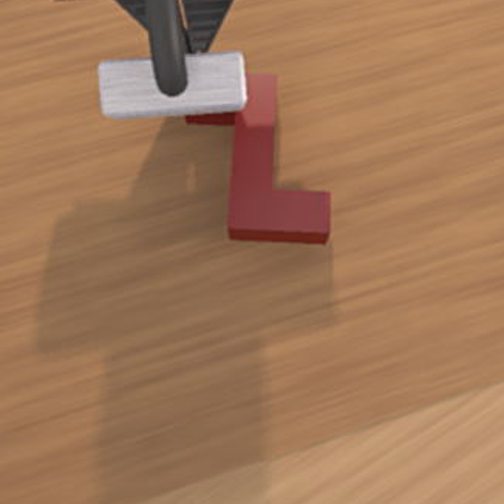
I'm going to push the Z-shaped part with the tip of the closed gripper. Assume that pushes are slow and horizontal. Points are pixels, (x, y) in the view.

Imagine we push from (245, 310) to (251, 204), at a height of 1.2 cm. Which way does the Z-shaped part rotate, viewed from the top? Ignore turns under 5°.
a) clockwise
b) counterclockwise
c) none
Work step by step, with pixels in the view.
In the view, it goes mostly up.
The center of mass is at (253, 155).
The push's line passes through the center of mass.
Pushing up, through the center of mass, slides it with almost no turn.
Answer: c
